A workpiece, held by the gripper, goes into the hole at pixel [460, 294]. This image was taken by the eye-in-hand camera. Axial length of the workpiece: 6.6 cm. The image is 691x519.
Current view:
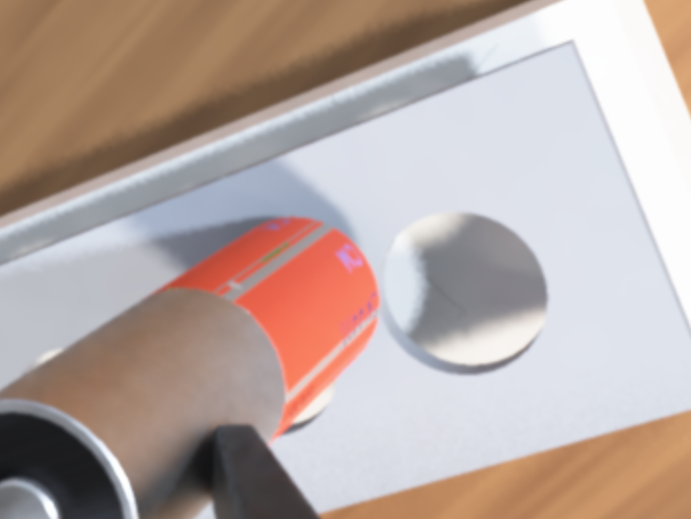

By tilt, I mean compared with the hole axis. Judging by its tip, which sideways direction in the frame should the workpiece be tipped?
Left
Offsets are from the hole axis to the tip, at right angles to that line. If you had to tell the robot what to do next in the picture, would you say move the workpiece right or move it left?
I'd say move it right.
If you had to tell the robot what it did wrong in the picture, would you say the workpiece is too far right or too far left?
I'd say it's too far left.
